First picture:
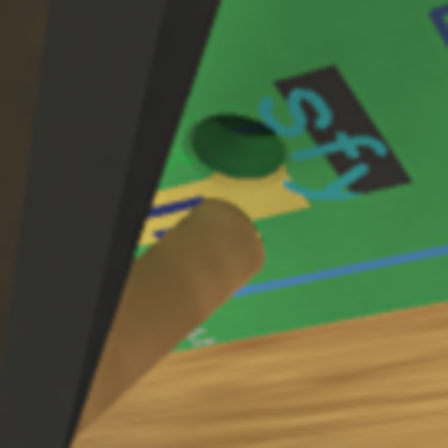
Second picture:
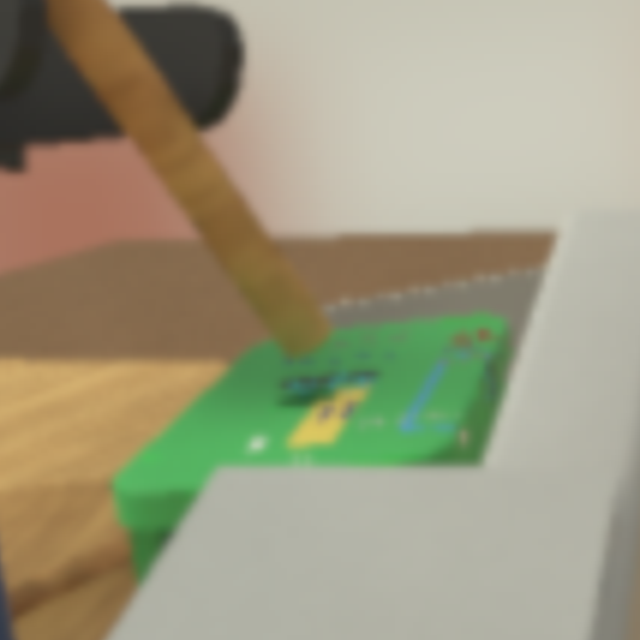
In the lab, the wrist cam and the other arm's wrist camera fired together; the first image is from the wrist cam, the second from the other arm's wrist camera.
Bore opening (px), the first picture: (236, 152)
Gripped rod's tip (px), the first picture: (234, 232)
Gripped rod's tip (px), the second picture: (309, 341)
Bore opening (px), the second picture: (308, 397)
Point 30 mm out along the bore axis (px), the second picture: (270, 150)
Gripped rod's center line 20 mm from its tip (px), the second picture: (219, 213)
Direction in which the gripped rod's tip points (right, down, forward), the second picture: [0.37, 0.74, 0.55]
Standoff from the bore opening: 0.0067 m
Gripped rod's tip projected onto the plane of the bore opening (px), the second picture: (318, 394)
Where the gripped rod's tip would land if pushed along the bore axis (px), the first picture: (254, 157)
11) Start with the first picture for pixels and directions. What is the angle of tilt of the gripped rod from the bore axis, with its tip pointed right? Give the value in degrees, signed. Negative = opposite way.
29
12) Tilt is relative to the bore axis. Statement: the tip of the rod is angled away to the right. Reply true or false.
true
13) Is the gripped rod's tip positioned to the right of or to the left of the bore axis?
Right
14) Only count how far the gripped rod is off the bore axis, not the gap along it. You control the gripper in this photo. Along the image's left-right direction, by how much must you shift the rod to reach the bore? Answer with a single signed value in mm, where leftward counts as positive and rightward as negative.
+1.4 mm
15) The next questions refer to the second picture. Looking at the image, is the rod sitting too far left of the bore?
No
